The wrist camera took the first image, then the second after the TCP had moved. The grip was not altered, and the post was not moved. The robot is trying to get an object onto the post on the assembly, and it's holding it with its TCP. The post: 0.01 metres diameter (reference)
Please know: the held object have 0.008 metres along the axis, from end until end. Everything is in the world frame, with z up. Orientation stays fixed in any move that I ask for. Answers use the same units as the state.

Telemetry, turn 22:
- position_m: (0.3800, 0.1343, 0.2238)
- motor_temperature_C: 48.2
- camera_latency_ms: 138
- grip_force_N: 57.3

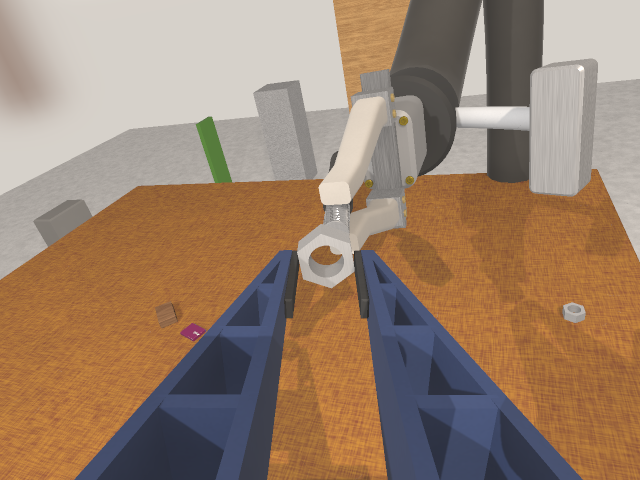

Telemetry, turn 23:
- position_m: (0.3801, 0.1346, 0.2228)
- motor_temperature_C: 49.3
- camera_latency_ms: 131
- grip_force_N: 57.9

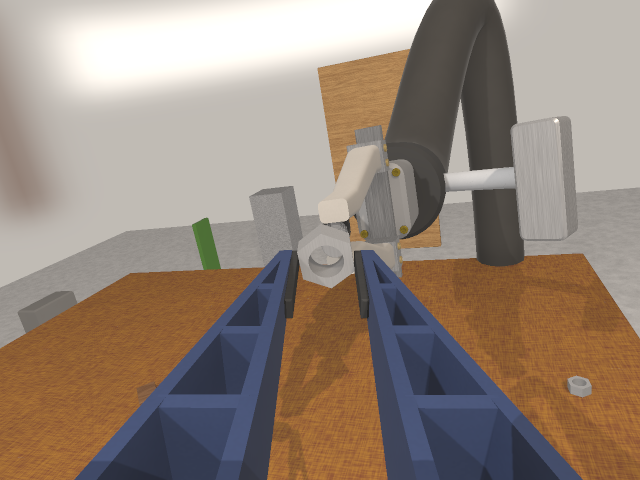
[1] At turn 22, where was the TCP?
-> (0.3800, 0.1343, 0.2238)
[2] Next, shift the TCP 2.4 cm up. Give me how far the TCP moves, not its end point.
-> (0.0000, 0.0000, 0.0240)
